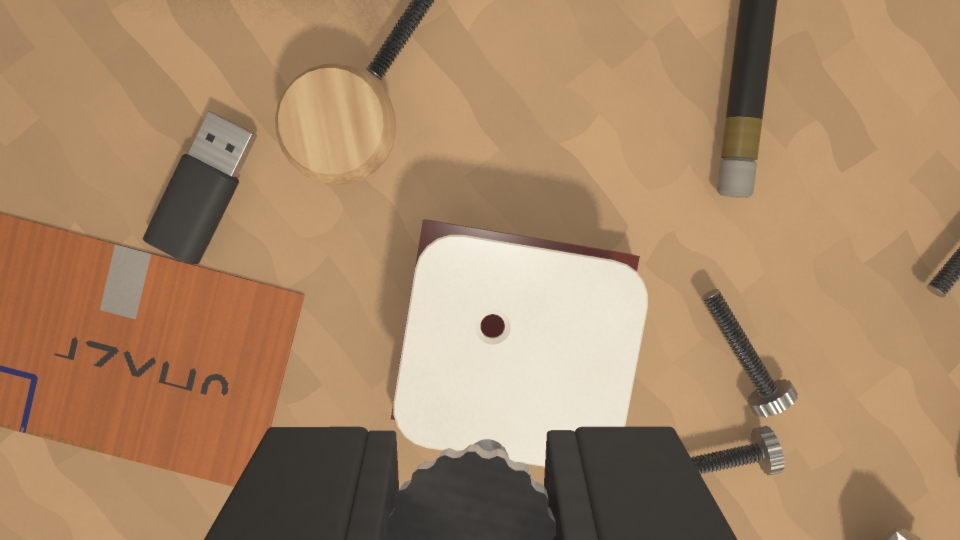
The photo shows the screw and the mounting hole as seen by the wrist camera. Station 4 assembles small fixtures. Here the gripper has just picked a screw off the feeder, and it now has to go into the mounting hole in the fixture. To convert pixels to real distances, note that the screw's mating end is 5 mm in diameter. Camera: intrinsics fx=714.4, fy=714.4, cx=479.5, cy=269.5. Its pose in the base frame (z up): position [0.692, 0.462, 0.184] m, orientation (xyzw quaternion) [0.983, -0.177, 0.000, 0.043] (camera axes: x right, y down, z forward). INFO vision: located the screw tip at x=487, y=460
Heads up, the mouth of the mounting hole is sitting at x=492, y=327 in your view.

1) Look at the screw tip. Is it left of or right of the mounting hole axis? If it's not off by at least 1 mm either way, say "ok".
left
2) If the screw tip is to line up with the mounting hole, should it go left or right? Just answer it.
right
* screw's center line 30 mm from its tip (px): x=473, y=528
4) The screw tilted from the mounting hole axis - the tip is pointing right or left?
right
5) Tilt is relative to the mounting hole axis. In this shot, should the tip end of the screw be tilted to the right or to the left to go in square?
It should be tilted to the left.
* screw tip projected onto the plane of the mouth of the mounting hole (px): x=478, y=340
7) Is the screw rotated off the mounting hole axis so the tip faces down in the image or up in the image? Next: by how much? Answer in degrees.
down, 11°
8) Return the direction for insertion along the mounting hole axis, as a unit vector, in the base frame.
[0.00, 0.00, -1.00]
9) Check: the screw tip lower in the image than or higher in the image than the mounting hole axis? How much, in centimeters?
lower, 0.3 cm
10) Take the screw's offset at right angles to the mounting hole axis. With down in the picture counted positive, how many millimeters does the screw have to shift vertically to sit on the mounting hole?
-3 mm
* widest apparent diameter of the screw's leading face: 43 px
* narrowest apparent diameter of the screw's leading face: 41 px
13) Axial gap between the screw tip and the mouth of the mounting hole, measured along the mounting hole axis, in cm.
Unclear from nearly end-on: about 6.5 to 8.2 cm. A side view would help.
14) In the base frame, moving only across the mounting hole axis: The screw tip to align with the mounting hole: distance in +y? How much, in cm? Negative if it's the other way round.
0.2
